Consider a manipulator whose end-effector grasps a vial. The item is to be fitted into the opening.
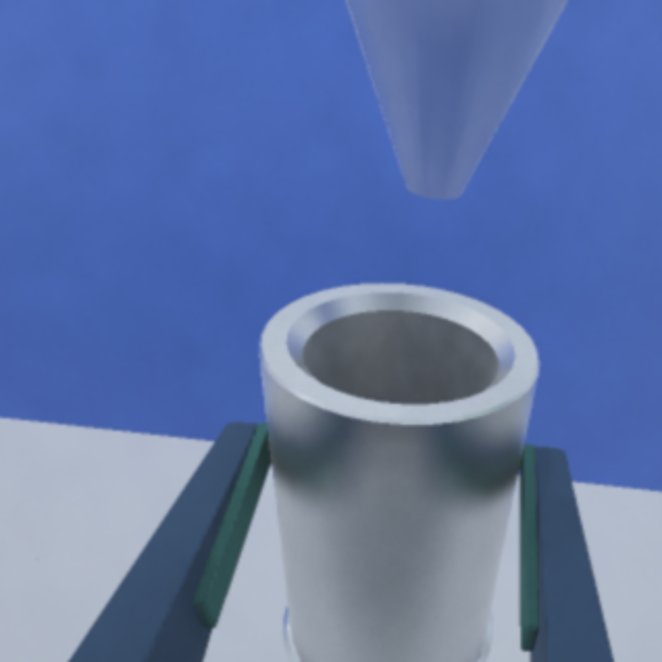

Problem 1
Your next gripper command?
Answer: Move the vial 3 mm to the left. Then push it straight in.
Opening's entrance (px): (403, 341)
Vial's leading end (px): (433, 188)
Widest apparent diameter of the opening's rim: 199 px
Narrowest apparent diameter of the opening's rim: 96 px
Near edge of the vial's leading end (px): (433, 198)
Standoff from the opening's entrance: 20 mm
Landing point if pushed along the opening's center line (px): (423, 343)
